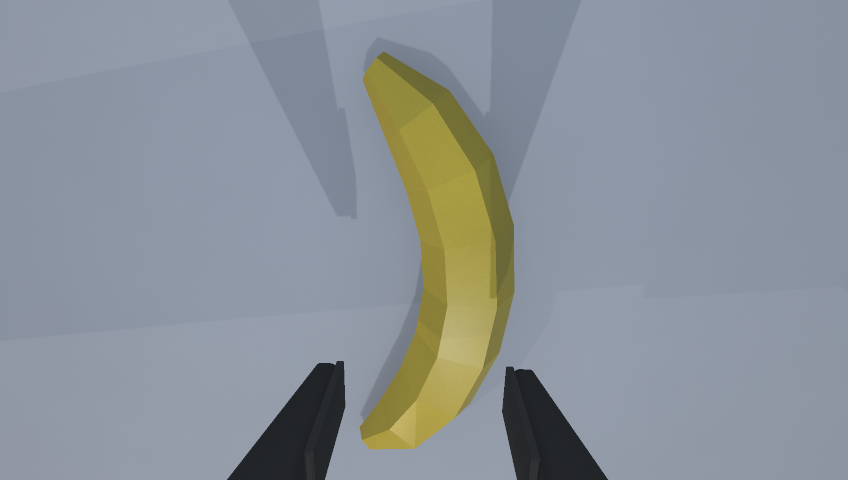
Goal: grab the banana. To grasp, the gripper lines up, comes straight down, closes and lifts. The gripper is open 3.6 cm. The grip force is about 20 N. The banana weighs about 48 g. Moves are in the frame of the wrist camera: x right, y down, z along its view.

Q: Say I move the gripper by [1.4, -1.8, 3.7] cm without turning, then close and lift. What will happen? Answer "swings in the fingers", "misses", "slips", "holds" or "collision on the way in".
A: holds
